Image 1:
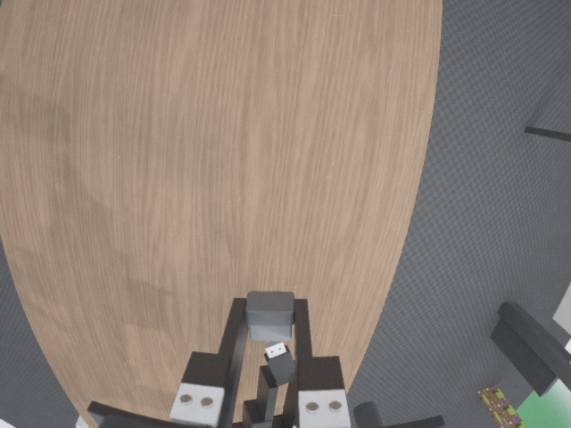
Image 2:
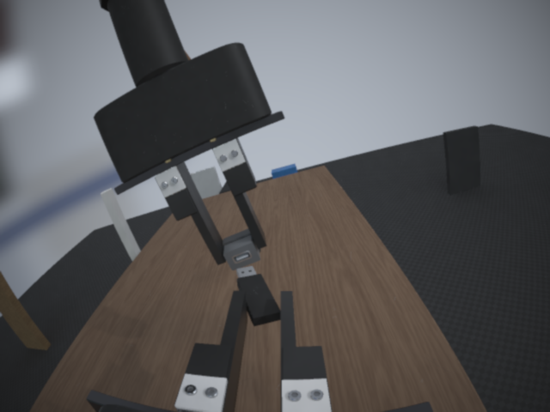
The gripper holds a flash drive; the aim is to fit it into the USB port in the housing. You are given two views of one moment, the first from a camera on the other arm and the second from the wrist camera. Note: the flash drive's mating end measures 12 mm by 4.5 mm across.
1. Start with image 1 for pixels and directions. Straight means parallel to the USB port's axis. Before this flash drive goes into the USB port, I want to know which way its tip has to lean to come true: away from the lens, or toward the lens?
Away from the lens
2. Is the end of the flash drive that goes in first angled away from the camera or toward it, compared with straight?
toward
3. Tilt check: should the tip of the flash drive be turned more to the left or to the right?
right
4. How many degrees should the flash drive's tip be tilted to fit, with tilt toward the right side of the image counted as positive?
11°
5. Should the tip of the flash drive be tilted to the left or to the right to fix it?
The tip should be tilted to the right.
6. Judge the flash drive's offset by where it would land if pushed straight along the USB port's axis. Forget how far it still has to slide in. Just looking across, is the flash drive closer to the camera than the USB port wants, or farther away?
farther away
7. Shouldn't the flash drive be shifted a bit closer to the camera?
Yes
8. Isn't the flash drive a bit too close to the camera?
No
